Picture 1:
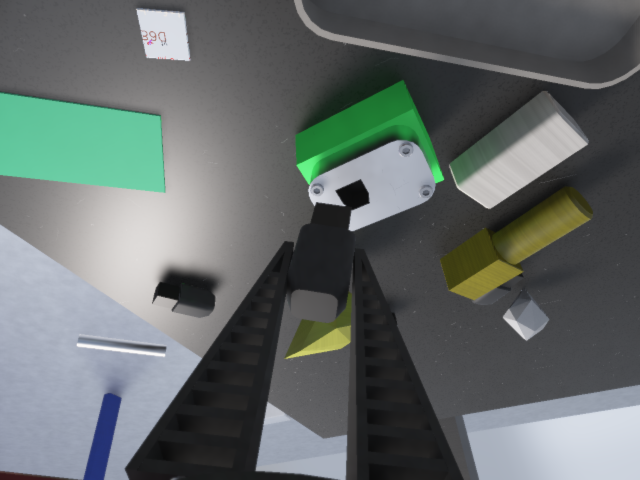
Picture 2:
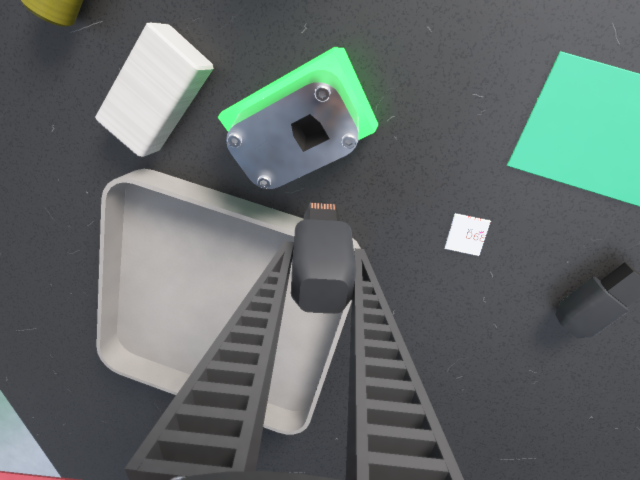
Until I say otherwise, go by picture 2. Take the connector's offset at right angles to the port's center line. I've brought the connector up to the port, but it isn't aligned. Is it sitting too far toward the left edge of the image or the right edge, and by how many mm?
The right edge, 10.4 mm
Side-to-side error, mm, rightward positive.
10.4 mm
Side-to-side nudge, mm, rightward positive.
-10.4 mm
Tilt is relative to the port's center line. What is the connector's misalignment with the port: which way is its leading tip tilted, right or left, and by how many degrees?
Left, 4 degrees
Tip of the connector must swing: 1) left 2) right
2
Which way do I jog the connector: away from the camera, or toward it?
toward
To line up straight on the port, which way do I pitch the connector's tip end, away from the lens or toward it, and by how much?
Toward the lens, 4°
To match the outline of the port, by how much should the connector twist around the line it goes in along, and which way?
Anticlockwise, 34°.
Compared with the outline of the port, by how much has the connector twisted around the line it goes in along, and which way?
Clockwise, 34°.
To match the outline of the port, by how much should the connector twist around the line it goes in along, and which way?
Anticlockwise, 34°.
